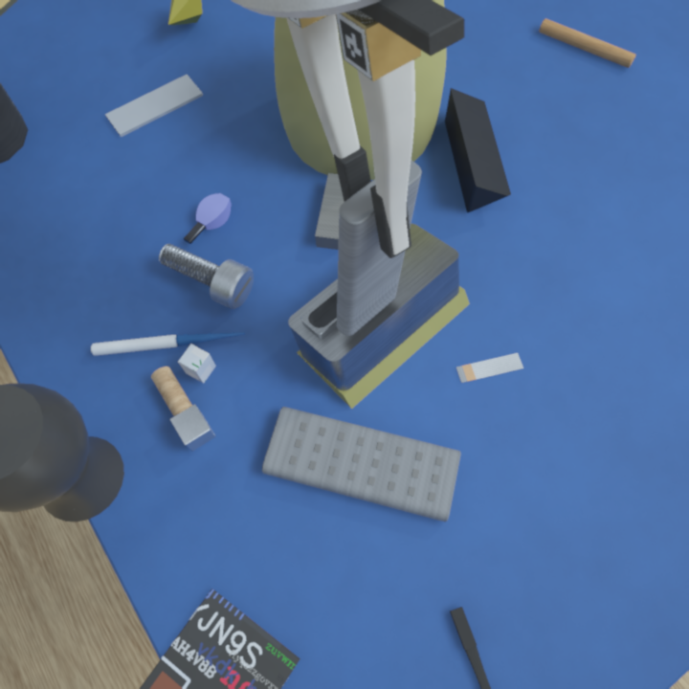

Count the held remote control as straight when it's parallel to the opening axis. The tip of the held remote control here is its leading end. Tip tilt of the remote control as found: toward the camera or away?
As found, the tip is tilted 12° away from the camera.
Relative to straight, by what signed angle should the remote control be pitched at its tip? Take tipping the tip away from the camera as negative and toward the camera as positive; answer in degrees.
+12°
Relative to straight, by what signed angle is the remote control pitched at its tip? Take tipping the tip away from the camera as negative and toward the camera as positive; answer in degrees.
-12°
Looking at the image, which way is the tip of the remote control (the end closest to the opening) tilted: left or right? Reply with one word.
left
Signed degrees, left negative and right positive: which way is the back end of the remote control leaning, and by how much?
+9°
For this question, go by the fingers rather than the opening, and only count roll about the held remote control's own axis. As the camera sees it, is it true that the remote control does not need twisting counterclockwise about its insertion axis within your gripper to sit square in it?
Yes
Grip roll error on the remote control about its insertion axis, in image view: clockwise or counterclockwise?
counterclockwise
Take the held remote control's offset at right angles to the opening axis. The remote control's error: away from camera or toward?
Toward the camera.
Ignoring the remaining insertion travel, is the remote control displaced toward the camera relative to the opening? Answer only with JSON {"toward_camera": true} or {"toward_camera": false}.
{"toward_camera": true}
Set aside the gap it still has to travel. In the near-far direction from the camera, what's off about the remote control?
It's too near the camera.
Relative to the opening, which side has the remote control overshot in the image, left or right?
Right
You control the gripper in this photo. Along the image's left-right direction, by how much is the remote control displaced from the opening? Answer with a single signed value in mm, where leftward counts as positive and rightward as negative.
-14.4 mm
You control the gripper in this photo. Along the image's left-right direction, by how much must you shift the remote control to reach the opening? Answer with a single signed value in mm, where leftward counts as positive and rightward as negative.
+14.4 mm
